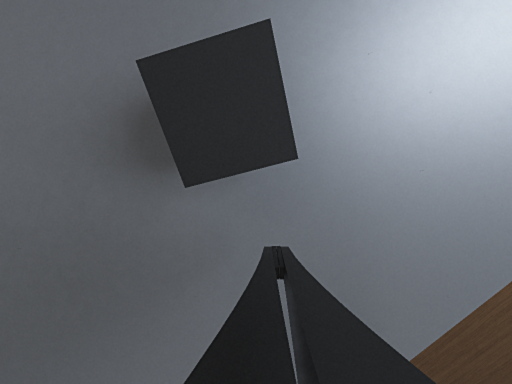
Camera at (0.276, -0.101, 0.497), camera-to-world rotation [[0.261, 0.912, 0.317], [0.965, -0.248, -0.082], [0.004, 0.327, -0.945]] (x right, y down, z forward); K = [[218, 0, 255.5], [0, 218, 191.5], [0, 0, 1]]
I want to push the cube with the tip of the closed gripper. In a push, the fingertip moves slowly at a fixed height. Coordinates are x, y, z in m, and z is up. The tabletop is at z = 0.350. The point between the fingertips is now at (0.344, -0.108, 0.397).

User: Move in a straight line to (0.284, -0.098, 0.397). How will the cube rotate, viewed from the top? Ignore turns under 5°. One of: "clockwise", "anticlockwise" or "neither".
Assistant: anticlockwise

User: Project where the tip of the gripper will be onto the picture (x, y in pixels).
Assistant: (266, 133)

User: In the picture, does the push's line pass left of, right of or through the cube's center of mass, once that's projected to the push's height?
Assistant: Right of it
